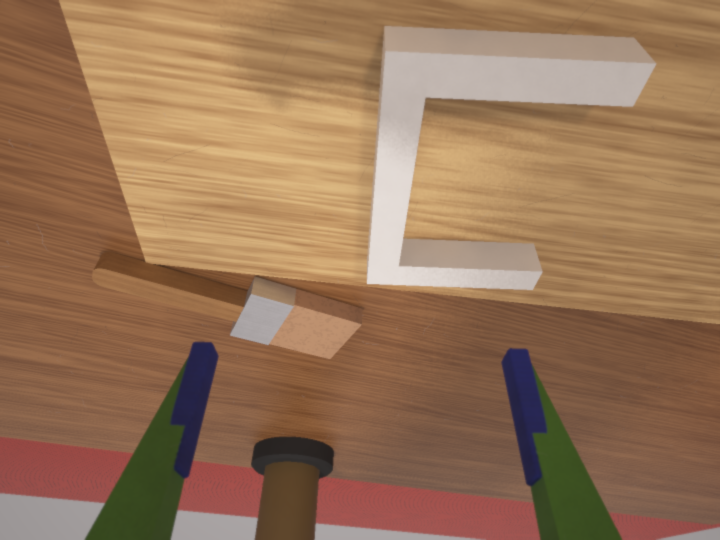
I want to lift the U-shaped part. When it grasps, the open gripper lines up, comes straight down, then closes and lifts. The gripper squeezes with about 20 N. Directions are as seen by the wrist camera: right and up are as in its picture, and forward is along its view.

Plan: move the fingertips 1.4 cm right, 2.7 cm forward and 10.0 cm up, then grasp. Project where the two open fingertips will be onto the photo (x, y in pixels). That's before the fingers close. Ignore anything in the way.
(282, 43) and (519, 47)

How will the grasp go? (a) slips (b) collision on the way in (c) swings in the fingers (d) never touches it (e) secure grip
b

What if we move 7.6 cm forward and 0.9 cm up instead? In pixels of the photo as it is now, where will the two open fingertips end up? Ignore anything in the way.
(270, 300) and (449, 303)

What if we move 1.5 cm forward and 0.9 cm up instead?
(232, 311) and (488, 316)

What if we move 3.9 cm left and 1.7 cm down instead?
(78, 407) and (365, 413)

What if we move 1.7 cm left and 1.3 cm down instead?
(157, 395) and (444, 402)

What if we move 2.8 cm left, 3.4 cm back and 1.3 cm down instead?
(28, 442) and (420, 450)

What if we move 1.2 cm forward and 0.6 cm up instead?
(229, 321) and (491, 327)

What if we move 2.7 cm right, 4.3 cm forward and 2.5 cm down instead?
(325, 395) and (540, 400)
